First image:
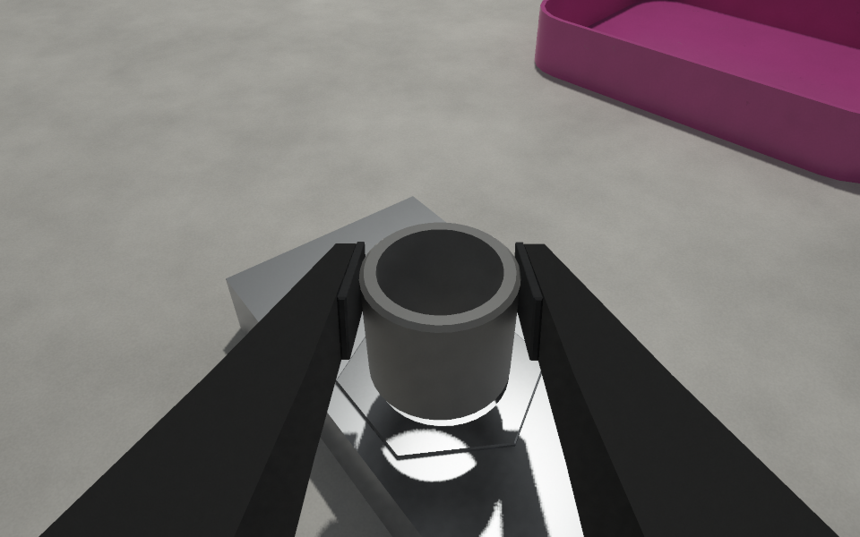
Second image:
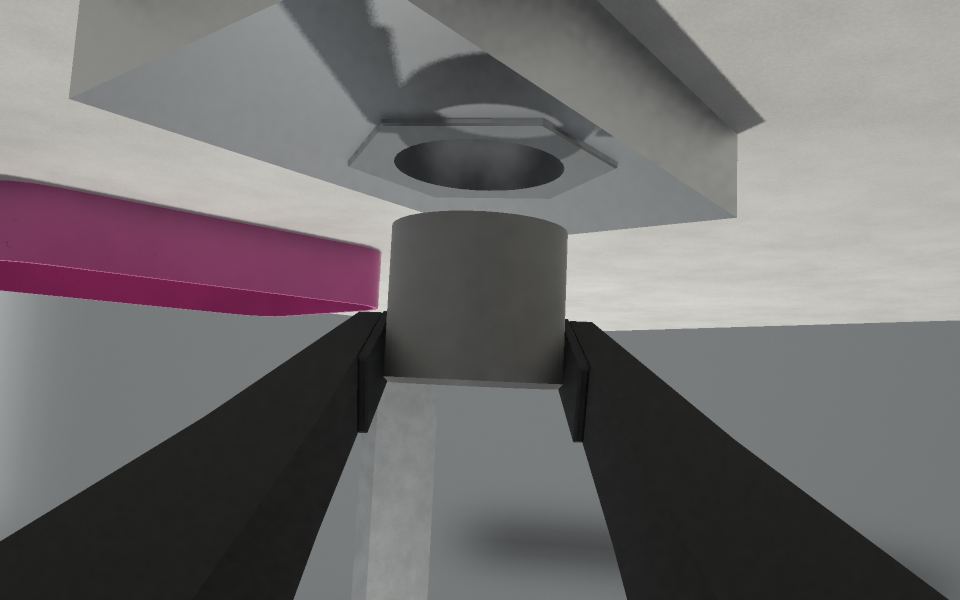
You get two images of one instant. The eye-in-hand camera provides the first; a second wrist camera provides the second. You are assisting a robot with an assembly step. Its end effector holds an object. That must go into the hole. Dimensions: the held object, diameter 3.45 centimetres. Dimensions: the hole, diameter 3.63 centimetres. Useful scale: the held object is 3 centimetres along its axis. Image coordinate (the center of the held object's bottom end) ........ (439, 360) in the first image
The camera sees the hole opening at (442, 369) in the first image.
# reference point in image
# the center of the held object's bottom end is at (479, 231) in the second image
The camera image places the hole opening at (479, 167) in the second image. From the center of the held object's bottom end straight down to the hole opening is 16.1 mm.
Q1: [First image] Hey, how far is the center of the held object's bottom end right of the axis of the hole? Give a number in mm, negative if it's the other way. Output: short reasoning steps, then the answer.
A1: Leading end at (439, 360), hole at (442, 369)
Gap along the axis ≈ 16.1 mm
Pushed straight in, it lands at (439, 400)
Its miss has a component of 2.8 px left
Scale that way ≈ 3.73 px/mm
Offset = 2.8 / 3.73 = 0.8 mm
Answer: -0.8
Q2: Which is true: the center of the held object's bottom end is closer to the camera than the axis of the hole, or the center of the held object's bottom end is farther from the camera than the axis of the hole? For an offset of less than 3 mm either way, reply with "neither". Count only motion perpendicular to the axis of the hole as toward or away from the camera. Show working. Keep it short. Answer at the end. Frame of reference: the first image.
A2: The first image: leading end at (439, 360), hole at (442, 369)
The second image: leading end at (479, 231), hole at (479, 167)
Let g be the gap along the axis, d the offset away from the first image's camera, and s the offset to the right in the first image
s ≈ -0.7 mm
In the first image it looks 2.1 mm out along the axis: 0.63 g + 0.78 d = 2.1
In the second image it looks 12.4 mm out along the axis: 0.96 g + 0.29 d = 12.4
Solving: g = 16.0 mm, d = -10.2 mm
Answer: closer
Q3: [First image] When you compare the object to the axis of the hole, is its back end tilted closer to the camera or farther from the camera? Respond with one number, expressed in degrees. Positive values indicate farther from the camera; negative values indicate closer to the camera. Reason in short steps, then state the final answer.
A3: Leading end at (439, 360)
30 mm back along its center line: (439, 270)
If it were straight, that would be at (439, 270)
The difference has a component of 0.0 px closer to the camera
At about 3.15 px/mm, that's 0.0 / 3.15 = 0.0 mm
Its back end leans asin(0.0 / 30) = 0° that way
Answer: 0
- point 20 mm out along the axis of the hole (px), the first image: (442, 319)
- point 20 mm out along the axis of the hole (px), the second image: (474, 259)
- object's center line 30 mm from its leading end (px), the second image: (472, 384)
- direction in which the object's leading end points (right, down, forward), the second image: [0.05, -0.99, 0.11]
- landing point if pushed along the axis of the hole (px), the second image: (483, 152)
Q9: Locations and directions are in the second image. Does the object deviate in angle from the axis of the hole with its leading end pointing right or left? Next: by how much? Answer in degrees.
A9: 0°
